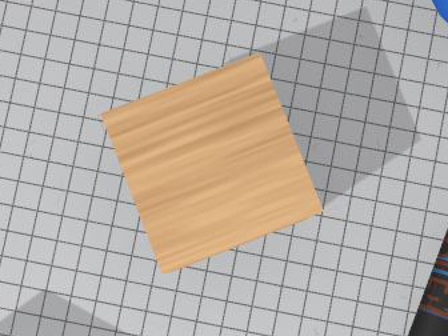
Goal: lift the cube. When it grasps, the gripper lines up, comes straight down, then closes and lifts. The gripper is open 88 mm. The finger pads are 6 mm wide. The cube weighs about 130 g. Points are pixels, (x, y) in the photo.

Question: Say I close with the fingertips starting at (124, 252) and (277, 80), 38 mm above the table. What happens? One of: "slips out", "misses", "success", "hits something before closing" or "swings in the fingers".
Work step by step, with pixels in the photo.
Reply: Way in: clear.
The fingers overlap it by 22 mm from their tips.
Width at the pads: 70 mm
Once gripped, the pads press on it about 25° from head-on.
Weight: about 130 g
Center of mass: (212, 172), 4 mm horizontally from the middle of where it's gripped
The pads can hold that.
Answer: success
